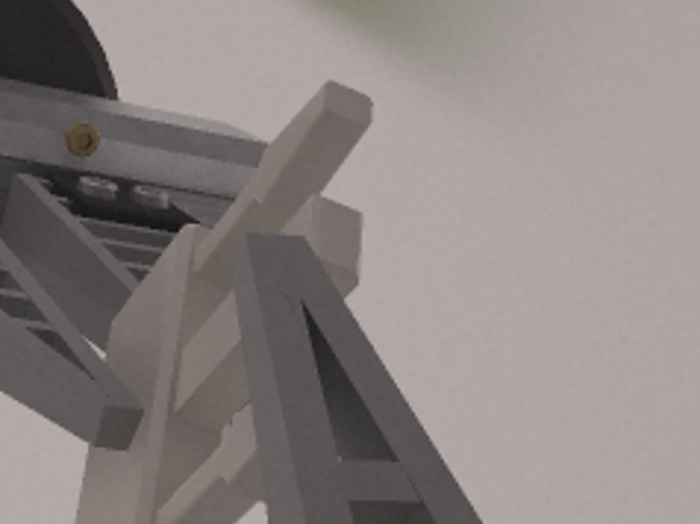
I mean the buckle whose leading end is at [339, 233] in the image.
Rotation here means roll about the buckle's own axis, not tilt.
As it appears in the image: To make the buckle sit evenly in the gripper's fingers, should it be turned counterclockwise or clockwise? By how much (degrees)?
15.9 deg counterclockwise

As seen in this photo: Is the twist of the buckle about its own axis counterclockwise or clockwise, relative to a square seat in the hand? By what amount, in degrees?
15.9 deg clockwise
